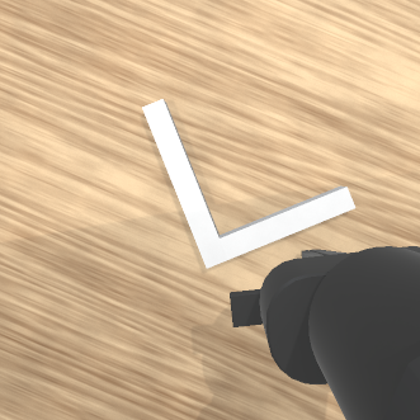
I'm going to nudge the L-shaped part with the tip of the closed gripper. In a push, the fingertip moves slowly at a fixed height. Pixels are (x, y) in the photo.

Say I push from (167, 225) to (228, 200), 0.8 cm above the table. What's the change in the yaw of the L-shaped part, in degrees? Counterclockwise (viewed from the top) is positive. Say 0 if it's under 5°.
0
